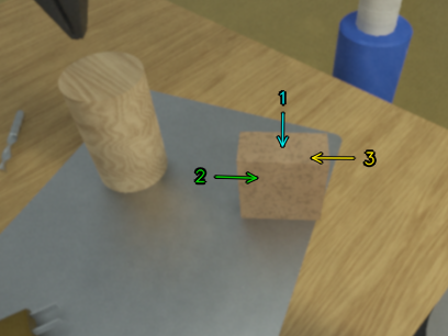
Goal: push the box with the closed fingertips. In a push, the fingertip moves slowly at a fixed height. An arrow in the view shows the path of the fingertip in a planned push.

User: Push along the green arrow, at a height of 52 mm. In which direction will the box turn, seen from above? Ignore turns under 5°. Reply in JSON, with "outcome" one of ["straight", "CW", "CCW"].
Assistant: {"outcome": "CCW"}

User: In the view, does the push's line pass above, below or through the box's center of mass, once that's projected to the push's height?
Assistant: Below it

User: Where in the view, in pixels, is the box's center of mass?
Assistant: [281, 177]

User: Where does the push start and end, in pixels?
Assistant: From [215, 176] to [256, 178]
